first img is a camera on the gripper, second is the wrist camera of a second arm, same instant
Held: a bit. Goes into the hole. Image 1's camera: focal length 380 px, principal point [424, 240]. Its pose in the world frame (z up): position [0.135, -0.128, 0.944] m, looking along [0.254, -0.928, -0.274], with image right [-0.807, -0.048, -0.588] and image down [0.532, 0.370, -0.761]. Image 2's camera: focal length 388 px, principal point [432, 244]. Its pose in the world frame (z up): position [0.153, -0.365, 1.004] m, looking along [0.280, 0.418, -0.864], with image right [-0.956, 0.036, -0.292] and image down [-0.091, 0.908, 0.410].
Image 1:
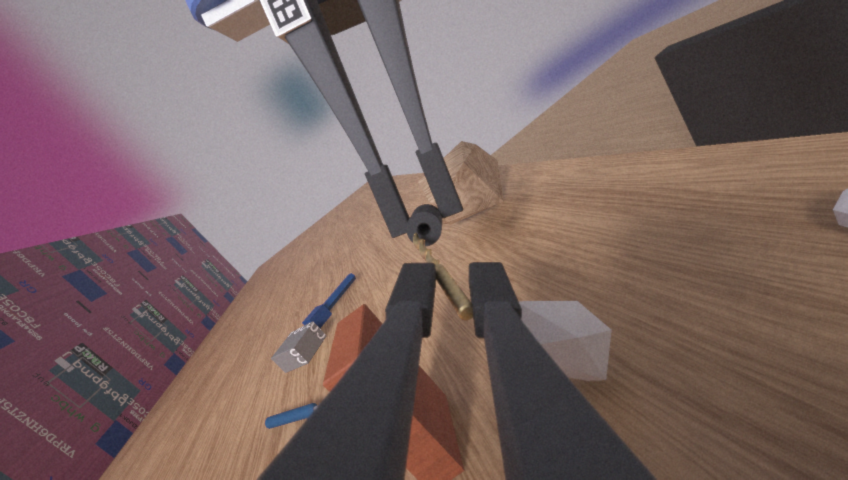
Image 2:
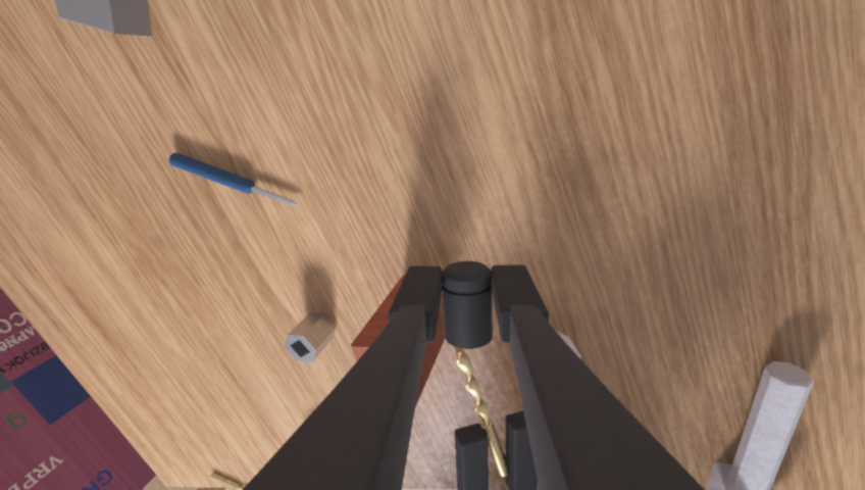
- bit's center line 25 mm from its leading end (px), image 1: [429, 257]
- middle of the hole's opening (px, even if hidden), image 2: [468, 335]
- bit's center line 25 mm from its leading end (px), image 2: [477, 399]
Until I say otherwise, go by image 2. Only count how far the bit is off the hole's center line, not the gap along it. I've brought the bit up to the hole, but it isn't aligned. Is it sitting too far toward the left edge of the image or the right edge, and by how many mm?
The left edge, 3.7 mm
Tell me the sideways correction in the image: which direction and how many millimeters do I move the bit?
Right, 3.7 mm
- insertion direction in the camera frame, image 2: [-0.06, -0.95, -0.30]
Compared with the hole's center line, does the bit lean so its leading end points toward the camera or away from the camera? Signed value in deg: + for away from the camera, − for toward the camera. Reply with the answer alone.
-9
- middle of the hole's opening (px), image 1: [423, 229]
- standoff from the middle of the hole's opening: 5.3 mm
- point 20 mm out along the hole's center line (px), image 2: [470, 387]
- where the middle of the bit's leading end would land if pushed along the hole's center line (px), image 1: [417, 234]
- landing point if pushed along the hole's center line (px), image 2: [457, 334]
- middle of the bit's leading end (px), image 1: [416, 237]
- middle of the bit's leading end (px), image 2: [458, 348]
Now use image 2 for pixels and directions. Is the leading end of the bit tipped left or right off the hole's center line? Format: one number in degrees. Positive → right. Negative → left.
-14
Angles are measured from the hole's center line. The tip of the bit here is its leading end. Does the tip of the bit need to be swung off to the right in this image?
Yes.
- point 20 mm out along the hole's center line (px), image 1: [420, 240]
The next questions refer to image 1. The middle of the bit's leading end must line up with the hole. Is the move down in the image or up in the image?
up
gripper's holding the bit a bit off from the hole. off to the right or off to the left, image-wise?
to the left
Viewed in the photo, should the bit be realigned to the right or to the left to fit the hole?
Right
